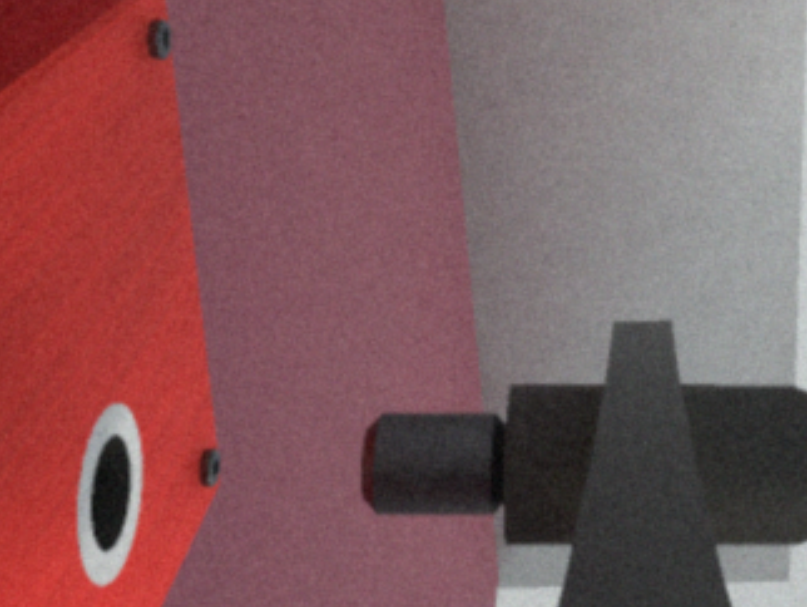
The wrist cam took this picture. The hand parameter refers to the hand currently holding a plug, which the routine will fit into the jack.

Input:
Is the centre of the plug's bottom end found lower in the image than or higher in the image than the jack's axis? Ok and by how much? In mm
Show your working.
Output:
Tip at (366, 463), jack at (111, 492)
Gap along the axis ≈ 20.7 mm
Pushed straight in, it lands at (156, 468)
Its miss has a component of 23.2 px toward the top of the picture
Scale that way ≈ 11.2 px/mm
Offset = 23.2 / 11.2 = 2.1 mm
Final answer: 2.1 mm higher
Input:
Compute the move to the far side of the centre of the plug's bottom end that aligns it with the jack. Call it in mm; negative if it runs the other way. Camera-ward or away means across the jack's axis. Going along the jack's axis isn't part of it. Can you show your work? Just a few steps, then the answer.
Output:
Tip at (366, 463), jack at (111, 492)
Gap along the axis ≈ 20.7 mm
Pushed straight in, it lands at (156, 468)
Its miss has a component of 43.8 px to the far side
Scale that way ≈ 3.65 px/mm
Offset = 43.8 / 3.65 = 12.0 mm
Final answer: -12.0
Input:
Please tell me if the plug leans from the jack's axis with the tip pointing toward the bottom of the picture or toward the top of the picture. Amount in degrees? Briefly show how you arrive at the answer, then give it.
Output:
Tip at (366, 463)
30 mm back along its center line: (670, 463)
If it were straight, that would be at (670, 455)
The difference has a component of 8.2 px toward the bottom of the picture
At about 10.63 px/mm, that's 8.2 / 10.63 = 0.8 mm
Its back end leans asin(0.8 / 30) = 2° that way, so its tip points toward the top of the picture
Final answer: 2° up
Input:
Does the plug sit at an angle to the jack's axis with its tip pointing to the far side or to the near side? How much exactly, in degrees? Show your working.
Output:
If it were straight, the plug would be seen about 79° from end-on
It's seen about 81° from end-on
Its back end leans 81 - 79 = 2° to the far side, so its tip points to the near side
Final answer: 2° to the near side
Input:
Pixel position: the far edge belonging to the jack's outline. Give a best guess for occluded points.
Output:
(130, 491)
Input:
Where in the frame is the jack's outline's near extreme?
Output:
(90, 493)
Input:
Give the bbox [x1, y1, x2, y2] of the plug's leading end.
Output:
[360, 427, 372, 499]
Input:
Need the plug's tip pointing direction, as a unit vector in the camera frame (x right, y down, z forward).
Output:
[-1.00, -0.01, -0.02]
